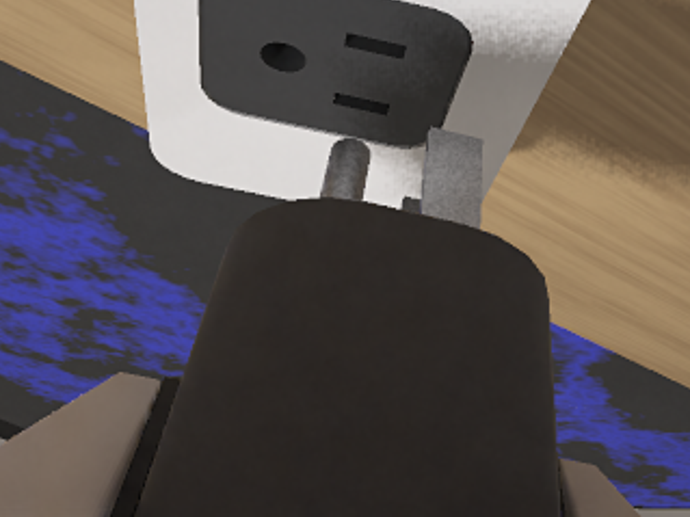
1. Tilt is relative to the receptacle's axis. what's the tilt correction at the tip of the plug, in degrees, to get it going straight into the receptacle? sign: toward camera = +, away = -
+11°
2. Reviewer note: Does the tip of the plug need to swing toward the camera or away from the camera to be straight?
The tip needs to swing 11° toward the camera.
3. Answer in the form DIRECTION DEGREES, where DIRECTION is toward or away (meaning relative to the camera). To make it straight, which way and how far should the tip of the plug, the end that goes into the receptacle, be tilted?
toward 11
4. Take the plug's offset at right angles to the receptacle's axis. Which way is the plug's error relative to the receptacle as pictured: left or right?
Right
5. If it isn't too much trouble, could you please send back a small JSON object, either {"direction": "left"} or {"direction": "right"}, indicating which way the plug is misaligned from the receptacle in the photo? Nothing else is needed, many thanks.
{"direction": "right"}
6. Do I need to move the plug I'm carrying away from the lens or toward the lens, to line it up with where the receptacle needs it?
I need to move it toward the lens.
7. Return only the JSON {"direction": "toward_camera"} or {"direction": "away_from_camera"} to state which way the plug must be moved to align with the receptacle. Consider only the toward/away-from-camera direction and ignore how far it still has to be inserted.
{"direction": "toward_camera"}
